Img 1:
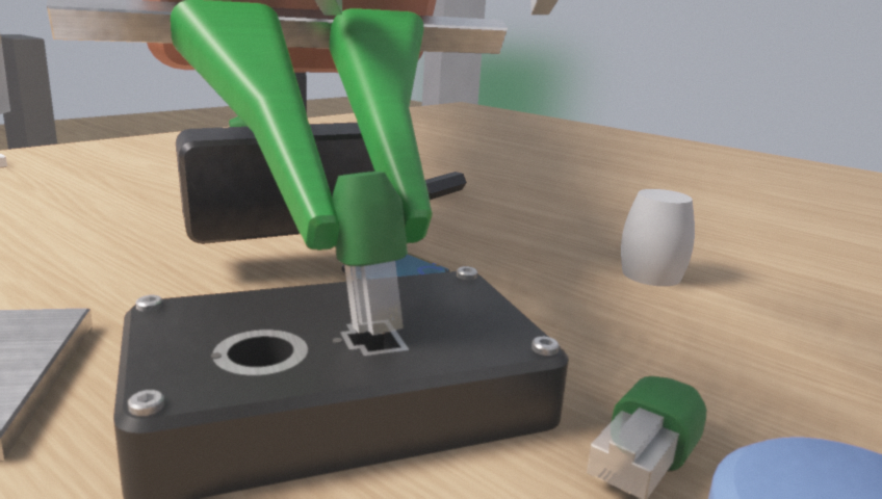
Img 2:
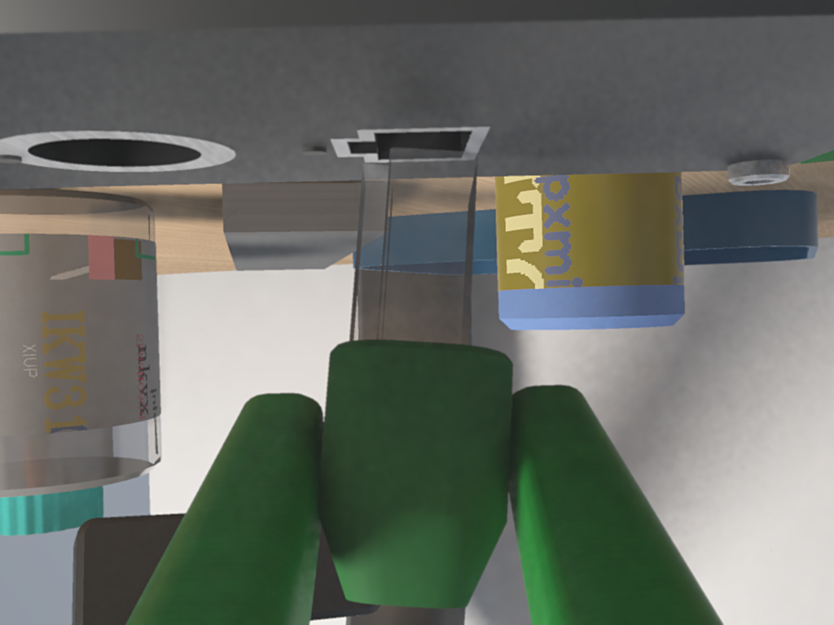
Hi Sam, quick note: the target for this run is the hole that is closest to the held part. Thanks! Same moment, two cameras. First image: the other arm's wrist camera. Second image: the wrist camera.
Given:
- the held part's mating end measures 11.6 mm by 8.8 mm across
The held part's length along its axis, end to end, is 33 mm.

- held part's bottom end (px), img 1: (380, 326)
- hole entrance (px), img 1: (376, 336)
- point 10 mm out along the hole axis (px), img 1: (378, 294)
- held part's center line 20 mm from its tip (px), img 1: (369, 235)
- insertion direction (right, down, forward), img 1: [-0.06, 0.94, 0.33]
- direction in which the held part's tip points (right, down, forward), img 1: [0.11, 0.98, 0.16]
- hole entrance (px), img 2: (421, 145)
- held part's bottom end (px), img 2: (432, 176)
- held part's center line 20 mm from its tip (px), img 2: (417, 422)
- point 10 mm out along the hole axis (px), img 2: (425, 269)
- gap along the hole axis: 2.5 mm
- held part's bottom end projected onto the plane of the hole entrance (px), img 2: (431, 145)
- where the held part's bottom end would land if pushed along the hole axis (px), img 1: (380, 336)
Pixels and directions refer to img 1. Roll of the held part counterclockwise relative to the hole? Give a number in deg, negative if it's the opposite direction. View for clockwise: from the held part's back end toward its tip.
1
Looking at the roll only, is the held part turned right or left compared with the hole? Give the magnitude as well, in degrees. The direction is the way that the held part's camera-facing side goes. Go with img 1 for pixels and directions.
1° right
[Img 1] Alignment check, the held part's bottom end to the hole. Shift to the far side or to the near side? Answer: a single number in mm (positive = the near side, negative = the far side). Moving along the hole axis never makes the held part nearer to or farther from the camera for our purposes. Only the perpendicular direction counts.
0.3
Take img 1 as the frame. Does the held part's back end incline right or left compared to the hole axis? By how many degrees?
9° left
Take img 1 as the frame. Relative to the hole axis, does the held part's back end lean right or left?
left
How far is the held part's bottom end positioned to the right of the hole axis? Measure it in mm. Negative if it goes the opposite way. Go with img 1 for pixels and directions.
0.8
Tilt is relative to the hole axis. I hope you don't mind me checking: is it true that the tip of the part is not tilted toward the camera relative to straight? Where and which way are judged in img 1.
No
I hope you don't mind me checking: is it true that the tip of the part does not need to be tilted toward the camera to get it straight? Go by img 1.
Yes
